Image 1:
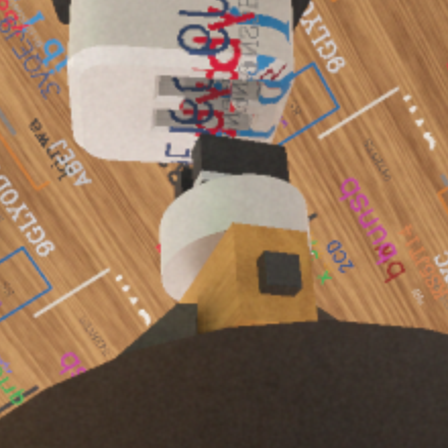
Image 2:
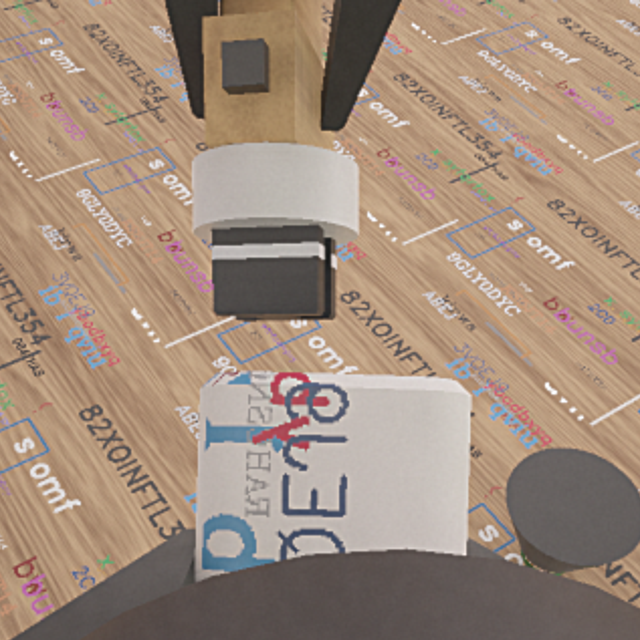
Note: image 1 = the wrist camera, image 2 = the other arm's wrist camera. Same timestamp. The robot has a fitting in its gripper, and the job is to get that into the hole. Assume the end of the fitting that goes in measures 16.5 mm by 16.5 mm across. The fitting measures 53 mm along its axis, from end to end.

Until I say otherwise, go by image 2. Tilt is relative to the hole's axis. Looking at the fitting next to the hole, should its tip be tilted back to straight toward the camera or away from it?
Its tip should be tilted back toward the camera.
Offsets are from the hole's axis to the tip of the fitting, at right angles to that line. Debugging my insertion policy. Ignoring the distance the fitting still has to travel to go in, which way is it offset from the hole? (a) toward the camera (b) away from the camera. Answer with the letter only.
b
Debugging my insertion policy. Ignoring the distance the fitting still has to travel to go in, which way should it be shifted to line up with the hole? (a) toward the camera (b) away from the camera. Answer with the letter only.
a
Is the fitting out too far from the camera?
Yes
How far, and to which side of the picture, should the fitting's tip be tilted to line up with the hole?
2° to the left
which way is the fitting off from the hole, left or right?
left
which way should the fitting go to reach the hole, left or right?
right
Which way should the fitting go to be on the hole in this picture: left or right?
right
